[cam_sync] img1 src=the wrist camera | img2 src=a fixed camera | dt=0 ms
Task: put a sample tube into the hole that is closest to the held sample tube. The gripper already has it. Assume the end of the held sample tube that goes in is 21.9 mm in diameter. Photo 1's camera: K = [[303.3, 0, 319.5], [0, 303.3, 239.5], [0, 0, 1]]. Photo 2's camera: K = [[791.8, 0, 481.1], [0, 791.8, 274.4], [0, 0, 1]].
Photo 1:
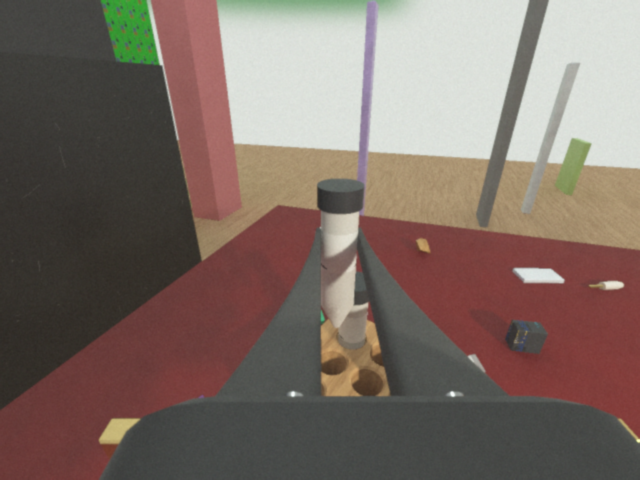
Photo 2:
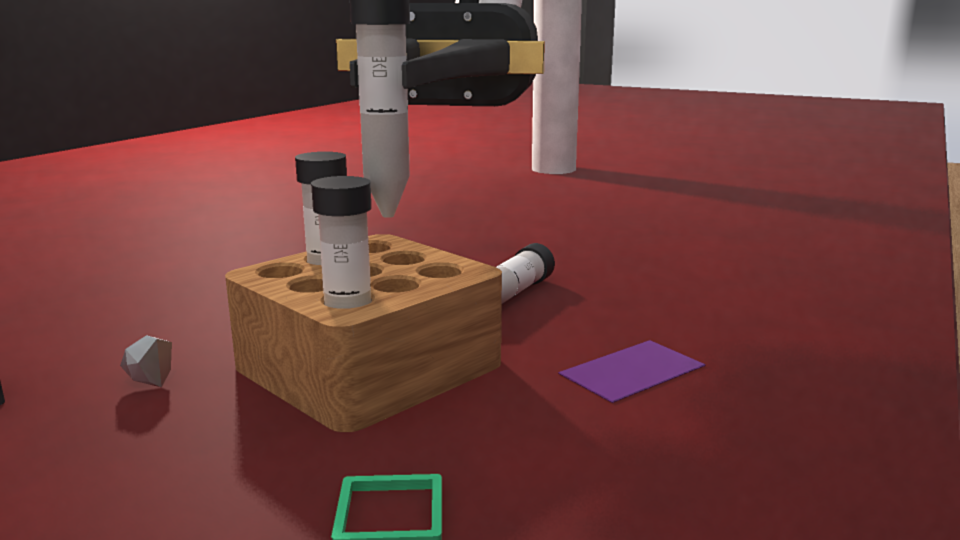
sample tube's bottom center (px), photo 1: (336, 325)
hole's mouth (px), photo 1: (331, 361)
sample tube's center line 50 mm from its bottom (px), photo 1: (338, 263)
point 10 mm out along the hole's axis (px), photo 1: (332, 351)
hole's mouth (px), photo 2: (396, 283)
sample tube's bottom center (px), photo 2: (388, 216)
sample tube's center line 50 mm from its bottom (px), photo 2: (384, 111)
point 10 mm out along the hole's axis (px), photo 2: (395, 264)
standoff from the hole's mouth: 35 mm
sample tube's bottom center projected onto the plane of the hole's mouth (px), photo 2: (390, 283)
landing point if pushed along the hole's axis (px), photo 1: (335, 360)
